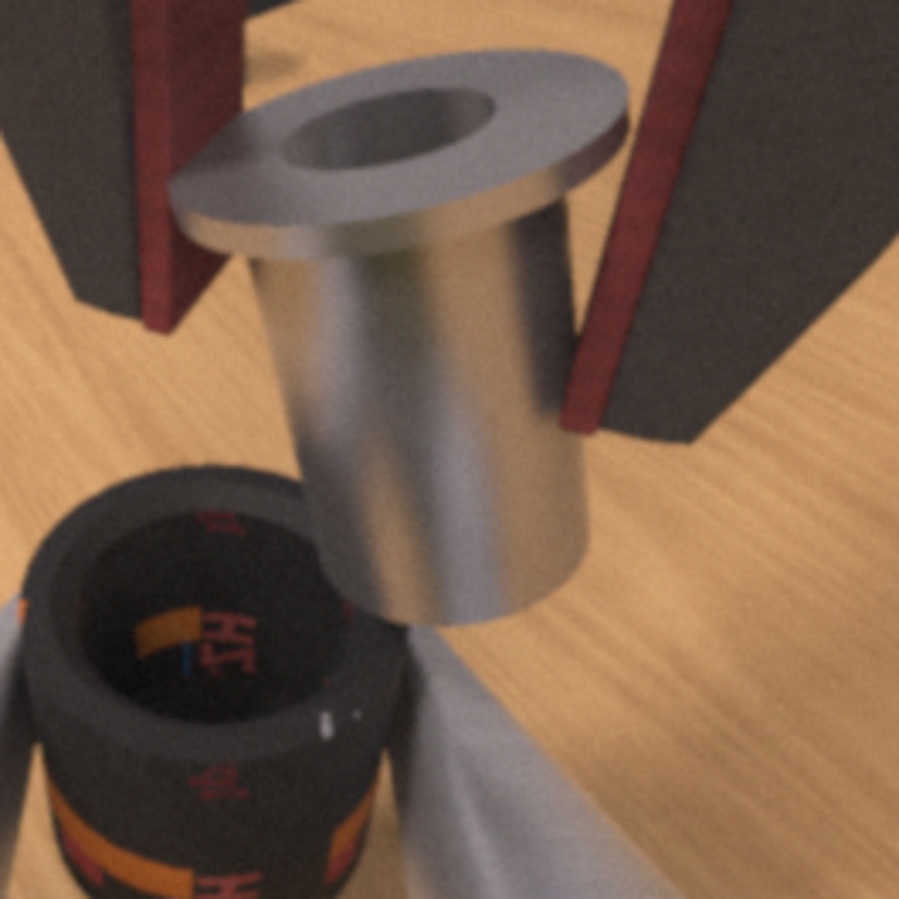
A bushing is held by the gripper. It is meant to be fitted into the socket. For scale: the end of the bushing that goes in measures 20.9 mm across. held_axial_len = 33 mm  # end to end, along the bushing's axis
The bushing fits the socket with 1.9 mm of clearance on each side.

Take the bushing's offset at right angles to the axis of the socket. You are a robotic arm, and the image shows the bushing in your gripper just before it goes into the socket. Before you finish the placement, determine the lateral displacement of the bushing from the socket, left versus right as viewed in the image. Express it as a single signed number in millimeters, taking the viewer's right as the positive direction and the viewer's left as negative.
+19 mm
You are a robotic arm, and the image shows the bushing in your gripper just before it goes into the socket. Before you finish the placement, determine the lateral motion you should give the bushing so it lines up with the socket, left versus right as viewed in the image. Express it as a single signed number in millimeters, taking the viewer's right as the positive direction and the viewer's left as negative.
-19 mm
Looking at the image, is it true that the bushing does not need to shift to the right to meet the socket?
Yes
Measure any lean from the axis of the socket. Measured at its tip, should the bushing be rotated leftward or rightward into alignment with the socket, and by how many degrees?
Leftward, 16°
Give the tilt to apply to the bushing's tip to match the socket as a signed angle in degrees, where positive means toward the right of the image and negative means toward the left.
-16°
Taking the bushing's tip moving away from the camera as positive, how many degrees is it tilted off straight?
-4°
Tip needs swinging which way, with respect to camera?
Away from the camera.
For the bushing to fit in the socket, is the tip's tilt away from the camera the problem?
No
